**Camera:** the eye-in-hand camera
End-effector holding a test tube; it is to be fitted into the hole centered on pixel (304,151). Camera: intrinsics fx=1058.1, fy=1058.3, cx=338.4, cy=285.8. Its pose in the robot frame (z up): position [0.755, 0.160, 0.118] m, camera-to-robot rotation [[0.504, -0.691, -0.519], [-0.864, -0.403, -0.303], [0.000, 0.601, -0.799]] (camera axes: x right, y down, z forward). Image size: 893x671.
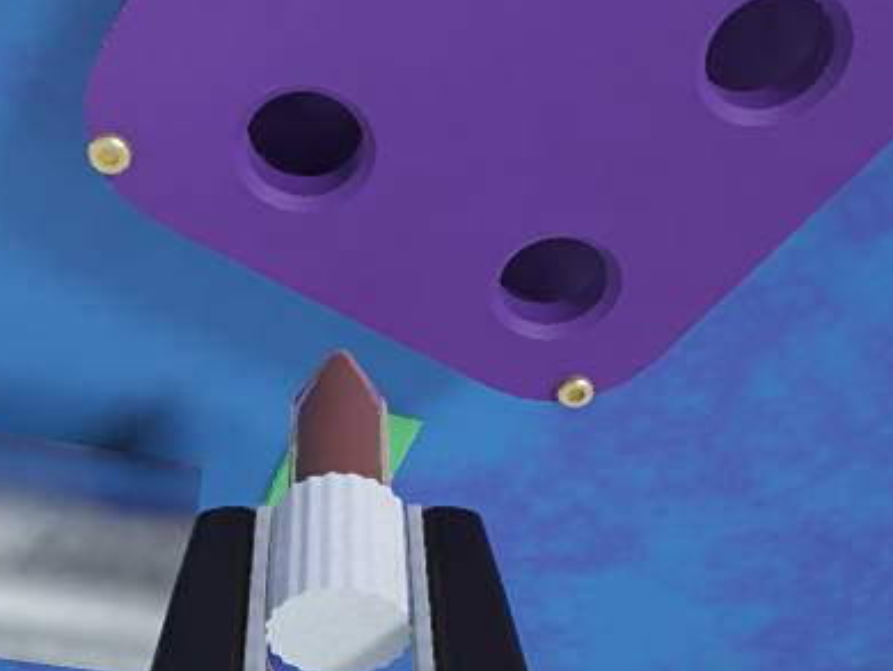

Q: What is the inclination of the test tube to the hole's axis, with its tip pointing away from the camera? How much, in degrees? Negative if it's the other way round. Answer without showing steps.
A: 0
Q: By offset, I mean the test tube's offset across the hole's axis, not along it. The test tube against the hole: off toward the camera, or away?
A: away
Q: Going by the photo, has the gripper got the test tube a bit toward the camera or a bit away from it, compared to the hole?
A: A bit away from the camera, 25.5 mm.
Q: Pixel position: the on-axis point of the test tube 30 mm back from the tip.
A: [338, 566]
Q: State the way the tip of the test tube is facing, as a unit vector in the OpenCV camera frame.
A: [0.00, -0.60, 0.80]
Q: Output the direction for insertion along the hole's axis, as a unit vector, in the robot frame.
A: [0.00, 0.00, -1.00]
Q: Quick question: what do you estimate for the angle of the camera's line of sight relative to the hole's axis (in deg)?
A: 30°
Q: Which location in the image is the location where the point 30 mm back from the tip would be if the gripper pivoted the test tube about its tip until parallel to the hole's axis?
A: [338, 566]
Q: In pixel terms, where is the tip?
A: [338, 356]
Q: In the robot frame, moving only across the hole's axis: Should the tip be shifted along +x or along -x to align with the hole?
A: +x
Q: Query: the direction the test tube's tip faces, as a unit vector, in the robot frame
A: [0.00, 0.00, -1.00]
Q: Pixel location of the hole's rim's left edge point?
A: [243, 150]
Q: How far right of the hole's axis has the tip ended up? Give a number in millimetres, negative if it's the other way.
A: 4.3
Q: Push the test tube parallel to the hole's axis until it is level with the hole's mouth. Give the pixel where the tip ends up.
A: [338, 341]
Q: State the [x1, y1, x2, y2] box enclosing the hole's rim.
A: [244, 97, 364, 202]
